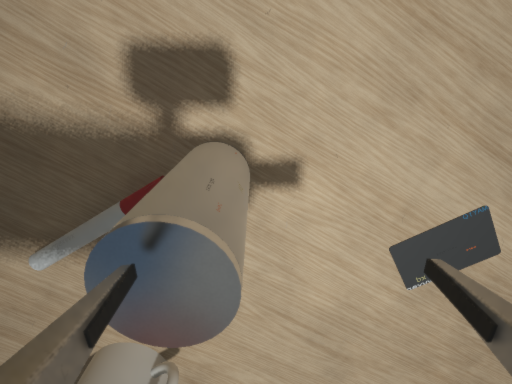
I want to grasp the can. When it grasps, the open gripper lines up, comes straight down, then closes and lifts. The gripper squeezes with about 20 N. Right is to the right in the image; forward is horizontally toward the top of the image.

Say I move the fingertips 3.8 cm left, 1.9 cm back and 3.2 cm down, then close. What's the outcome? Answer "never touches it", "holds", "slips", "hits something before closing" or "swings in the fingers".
holds

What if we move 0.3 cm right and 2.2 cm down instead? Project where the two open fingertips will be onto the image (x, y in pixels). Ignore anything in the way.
[168, 233] and [398, 228]

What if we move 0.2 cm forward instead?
[135, 266] and [426, 260]

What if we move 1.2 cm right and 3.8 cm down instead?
[199, 215] and [401, 211]

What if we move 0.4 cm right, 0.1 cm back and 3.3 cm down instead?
[178, 222] and [387, 218]

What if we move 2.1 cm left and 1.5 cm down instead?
[95, 243] and [340, 238]

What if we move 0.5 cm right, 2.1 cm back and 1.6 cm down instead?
[174, 290] and [400, 286]
